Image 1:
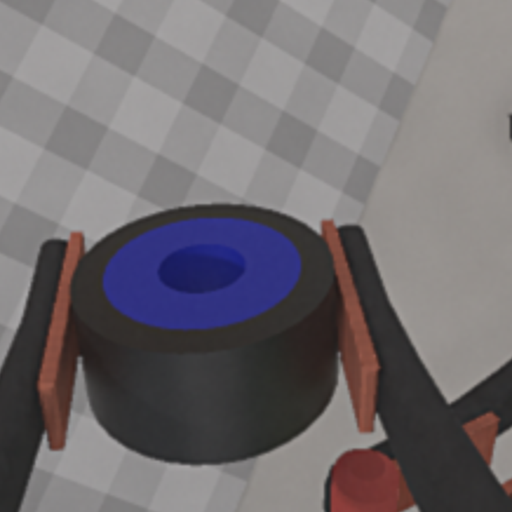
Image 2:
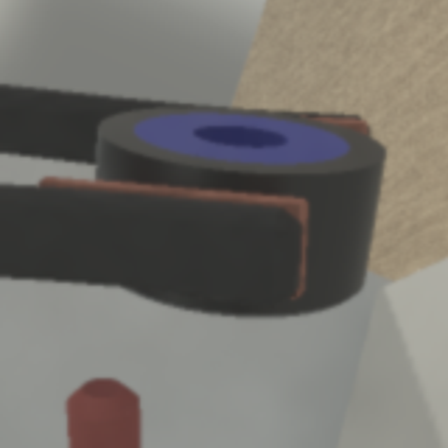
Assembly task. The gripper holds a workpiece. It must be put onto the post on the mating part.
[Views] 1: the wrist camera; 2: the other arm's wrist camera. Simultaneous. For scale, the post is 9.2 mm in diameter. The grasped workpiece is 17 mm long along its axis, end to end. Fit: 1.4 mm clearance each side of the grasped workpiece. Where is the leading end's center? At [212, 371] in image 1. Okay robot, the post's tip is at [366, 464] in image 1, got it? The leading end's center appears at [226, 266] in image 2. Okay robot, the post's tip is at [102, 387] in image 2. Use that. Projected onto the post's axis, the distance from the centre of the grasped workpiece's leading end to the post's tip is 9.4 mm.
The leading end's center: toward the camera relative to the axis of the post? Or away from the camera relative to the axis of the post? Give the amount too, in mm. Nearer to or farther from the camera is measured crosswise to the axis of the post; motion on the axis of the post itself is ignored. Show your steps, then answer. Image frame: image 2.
Image 2: leading end at [226, 266], post at [102, 387]
Image 1: leading end at [212, 371], post at [366, 464]
Let g be the gap along the axis, d the offset away from image 2's camera, and s the offset to the right in image 2
s ≈ 15.9 mm
In image 2 it looks 15.3 mm out along the axis: 0.88 g + 0.48 d - 0.04 s = 15.3
In image 1 it looks -22.3 mm across the axis (right is positive): -0.82 d - 0.58 s = -22.3
Solving: g = 9.4 mm, d = 15.9 mm
So: Away, 15.9 mm
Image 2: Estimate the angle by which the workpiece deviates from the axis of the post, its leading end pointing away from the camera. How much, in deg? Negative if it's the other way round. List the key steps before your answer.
Leading end at [226, 266]
10 mm back along its center line: [234, 193]
If it were straight, that would be at [227, 193]
The difference has a component of 0.5 px away from the camera
At about 2.35 px/mm, that's 0.5 / 2.35 = 0.2 mm
Its rear end leans asin(0.2 / 10) = 1° that way, so its leading end points toward the camera
So: -1
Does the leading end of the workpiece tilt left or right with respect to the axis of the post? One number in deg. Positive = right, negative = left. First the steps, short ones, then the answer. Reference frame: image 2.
Leading end at [226, 266]
10 mm back along its center line: [234, 193]
If it were straight, that would be at [227, 193]
The difference has a component of 7.2 px right
At about 7.81 px/mm, that's 7.2 / 7.81 = 0.9 mm
Its rear end leans asin(0.9 / 10) = 5° that way, so its leading end points left
So: -5
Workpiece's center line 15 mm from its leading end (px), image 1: [203, 282]
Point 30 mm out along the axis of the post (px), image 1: [377, 290]
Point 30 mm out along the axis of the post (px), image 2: [91, 147]
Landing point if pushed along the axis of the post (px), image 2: [225, 330]
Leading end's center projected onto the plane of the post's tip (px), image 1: [215, 420]
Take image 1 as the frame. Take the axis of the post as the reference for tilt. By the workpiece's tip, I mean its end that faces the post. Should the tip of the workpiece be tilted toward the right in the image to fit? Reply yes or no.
no
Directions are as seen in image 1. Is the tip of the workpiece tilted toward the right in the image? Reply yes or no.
yes
